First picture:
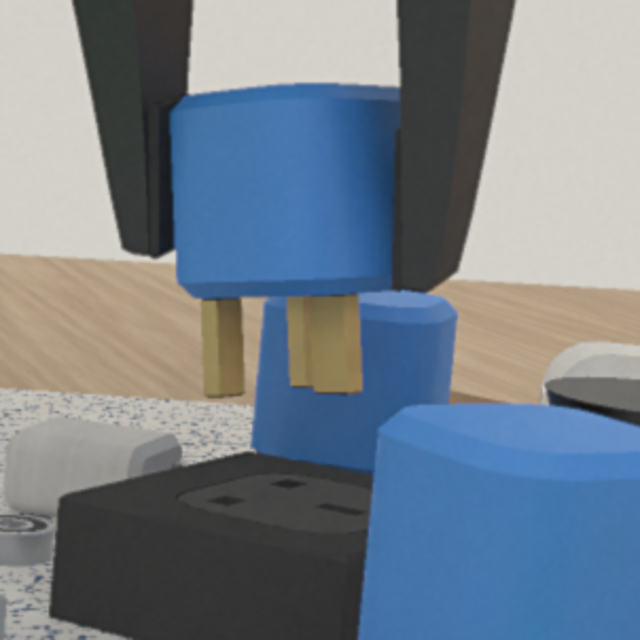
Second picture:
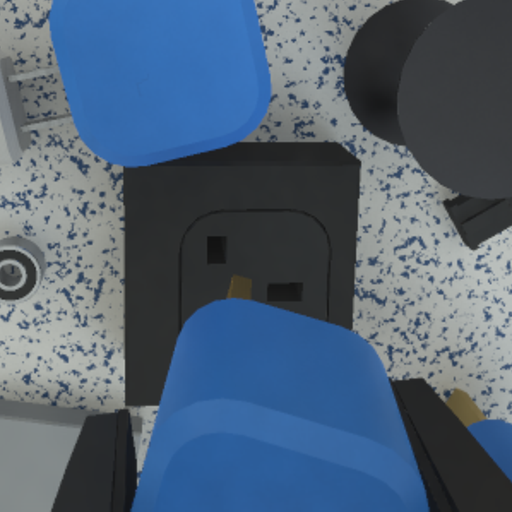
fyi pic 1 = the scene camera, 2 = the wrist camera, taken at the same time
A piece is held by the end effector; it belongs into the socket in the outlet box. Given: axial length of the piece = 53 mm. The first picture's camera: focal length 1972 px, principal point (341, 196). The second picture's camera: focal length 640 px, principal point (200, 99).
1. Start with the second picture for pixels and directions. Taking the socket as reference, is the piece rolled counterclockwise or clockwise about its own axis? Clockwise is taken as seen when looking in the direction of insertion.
Clockwise
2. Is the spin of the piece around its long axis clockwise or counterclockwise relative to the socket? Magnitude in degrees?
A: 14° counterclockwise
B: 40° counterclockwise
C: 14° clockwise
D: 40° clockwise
C
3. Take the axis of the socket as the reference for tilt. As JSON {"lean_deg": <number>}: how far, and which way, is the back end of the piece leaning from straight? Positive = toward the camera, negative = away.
{"lean_deg": 3}
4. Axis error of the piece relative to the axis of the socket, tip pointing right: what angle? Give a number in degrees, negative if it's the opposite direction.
8
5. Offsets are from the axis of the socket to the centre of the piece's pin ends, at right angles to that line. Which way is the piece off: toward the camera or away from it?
Away from the camera, 3.0 mm.
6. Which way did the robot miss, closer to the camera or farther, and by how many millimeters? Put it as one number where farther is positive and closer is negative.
+3.0 mm
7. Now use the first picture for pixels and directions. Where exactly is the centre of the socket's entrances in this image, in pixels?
(304, 501)
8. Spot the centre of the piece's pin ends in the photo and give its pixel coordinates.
(306, 392)
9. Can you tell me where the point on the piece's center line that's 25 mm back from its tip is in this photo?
(301, 252)
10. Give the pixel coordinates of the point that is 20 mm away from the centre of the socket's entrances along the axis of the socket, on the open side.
(314, 391)
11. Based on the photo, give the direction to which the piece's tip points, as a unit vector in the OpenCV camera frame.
[0.04, 1.00, -0.03]
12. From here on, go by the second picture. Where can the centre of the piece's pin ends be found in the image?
(268, 348)
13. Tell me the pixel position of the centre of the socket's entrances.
(254, 292)
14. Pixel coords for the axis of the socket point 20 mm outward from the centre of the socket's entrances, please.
(267, 334)
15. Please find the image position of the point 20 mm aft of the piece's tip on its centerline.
(268, 404)
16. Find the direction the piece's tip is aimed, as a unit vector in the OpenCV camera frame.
[0.10, -0.14, 0.99]
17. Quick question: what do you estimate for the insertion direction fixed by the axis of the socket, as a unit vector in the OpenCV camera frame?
[-0.06, -0.15, 0.99]
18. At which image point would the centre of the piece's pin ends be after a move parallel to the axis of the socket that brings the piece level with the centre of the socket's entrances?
(254, 304)
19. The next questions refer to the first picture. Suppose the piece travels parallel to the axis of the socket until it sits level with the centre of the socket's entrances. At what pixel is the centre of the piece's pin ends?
(296, 504)
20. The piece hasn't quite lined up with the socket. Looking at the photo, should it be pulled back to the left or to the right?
It should be pulled back to the right.
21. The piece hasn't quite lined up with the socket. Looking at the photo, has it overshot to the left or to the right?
It has overshot to the left.
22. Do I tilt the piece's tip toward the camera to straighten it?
No.
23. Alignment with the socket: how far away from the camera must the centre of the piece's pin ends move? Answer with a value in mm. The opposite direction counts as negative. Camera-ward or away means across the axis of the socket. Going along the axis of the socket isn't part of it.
2.8
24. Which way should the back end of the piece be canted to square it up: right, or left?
It should be canted right.
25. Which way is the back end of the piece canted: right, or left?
It's canted left.
